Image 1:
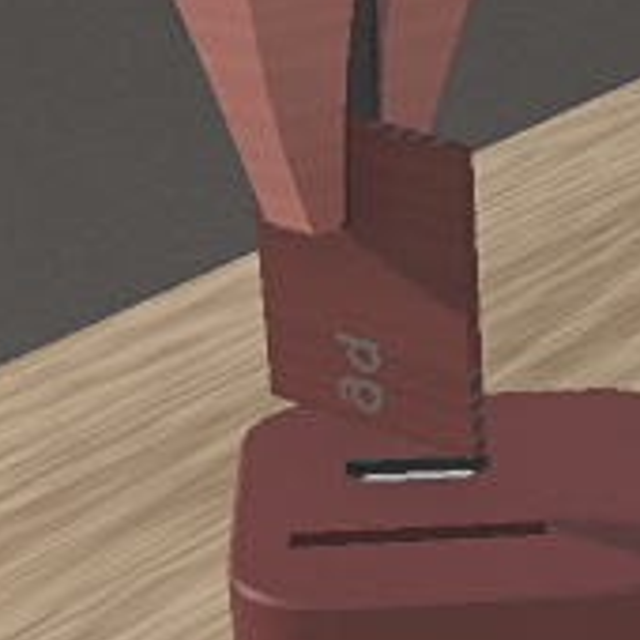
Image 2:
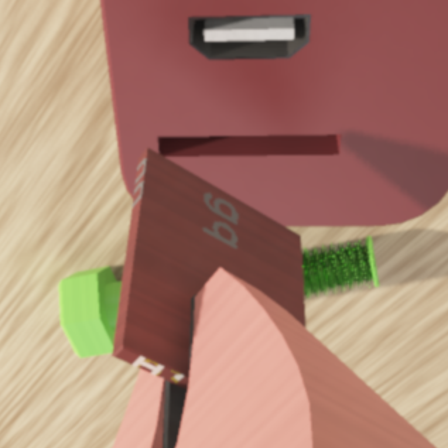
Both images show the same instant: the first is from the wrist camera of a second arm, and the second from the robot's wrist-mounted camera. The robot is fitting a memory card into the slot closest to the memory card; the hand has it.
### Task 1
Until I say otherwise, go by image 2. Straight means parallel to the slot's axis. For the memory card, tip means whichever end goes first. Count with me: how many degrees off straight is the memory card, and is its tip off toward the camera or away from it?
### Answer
5 degrees, toward the camera.

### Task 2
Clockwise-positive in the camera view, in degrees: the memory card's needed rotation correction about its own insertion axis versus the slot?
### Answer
-37°

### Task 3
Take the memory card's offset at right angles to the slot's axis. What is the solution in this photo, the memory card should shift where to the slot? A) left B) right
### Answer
B
